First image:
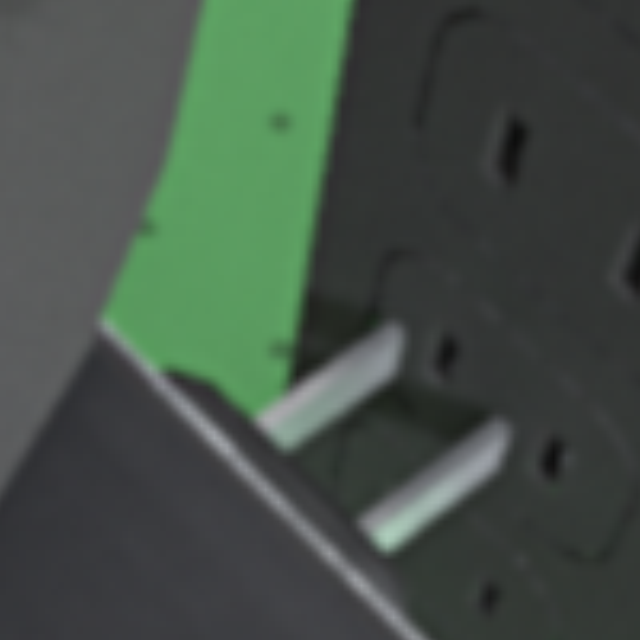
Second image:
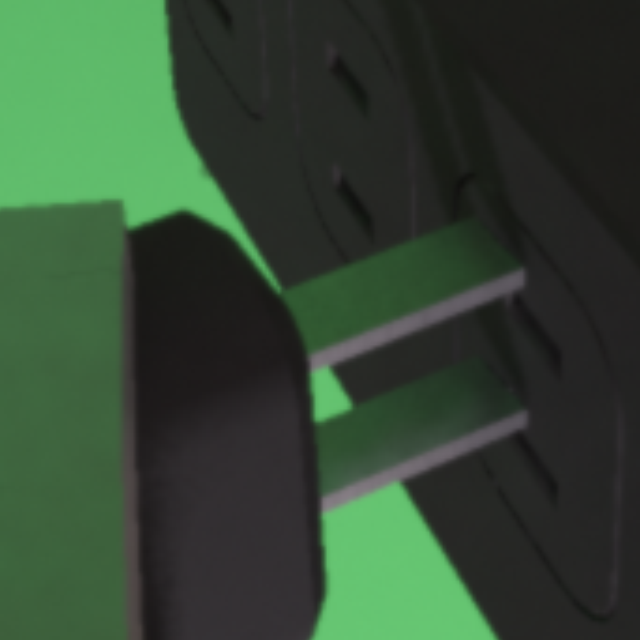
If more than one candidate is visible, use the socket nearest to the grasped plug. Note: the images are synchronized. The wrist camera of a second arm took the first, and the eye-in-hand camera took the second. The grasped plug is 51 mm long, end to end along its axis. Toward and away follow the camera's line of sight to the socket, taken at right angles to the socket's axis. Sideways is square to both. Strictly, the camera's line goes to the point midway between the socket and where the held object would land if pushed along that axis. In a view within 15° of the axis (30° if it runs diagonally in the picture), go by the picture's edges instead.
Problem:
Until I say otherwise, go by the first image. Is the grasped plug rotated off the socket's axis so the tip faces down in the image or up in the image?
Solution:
down
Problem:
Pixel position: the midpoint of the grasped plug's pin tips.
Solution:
[446, 393]
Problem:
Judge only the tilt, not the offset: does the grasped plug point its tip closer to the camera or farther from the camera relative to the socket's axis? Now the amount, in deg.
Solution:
4 deg farther
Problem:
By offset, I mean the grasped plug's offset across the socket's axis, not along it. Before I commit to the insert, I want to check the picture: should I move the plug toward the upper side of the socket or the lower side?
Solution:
Move it toward the lower side in the picture.
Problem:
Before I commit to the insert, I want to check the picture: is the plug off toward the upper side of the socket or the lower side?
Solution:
It's off toward the upper side in the picture.
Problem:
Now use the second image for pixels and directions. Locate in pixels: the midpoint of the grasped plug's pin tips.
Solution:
[504, 319]
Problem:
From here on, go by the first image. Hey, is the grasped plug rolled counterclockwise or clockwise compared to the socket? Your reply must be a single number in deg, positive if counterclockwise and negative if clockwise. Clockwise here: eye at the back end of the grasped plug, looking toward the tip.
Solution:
3
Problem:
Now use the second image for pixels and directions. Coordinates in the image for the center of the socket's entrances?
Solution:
[531, 395]
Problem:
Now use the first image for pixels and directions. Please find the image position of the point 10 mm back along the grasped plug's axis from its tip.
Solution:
[363, 454]
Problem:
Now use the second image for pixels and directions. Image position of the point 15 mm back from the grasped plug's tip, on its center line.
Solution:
[316, 397]
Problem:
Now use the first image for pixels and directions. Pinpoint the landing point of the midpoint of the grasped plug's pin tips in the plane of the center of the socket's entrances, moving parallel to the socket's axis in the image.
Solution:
[450, 390]
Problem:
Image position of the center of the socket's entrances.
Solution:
[494, 408]
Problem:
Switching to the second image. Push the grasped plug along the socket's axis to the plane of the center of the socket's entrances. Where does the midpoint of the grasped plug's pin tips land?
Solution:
[510, 318]
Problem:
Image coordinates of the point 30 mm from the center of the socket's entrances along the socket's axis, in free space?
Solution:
[130, 539]
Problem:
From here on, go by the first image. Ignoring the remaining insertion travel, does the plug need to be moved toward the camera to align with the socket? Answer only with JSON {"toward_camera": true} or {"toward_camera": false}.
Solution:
{"toward_camera": true}
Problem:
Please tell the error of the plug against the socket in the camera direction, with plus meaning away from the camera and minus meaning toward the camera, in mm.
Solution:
+4 mm
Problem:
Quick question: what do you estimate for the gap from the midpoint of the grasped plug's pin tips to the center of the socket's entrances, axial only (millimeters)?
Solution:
0
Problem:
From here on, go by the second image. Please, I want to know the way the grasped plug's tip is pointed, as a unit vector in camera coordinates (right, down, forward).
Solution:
[0.90, -0.27, 0.33]
